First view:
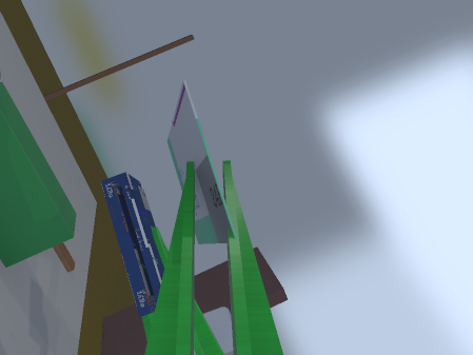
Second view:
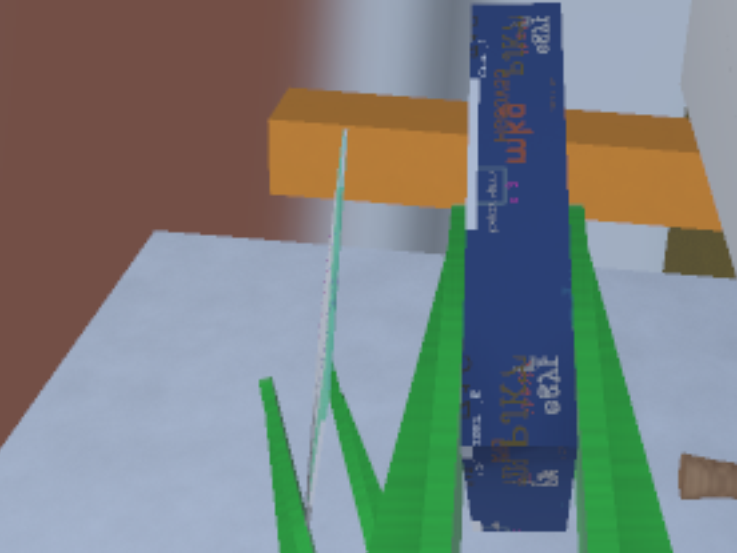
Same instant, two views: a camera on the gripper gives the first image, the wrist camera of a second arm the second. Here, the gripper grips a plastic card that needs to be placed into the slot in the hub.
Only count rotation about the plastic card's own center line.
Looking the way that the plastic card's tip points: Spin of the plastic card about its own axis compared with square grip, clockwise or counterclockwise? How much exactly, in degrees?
counterclockwise, 17 degrees
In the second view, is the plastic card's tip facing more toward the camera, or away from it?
toward
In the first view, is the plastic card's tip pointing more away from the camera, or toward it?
away
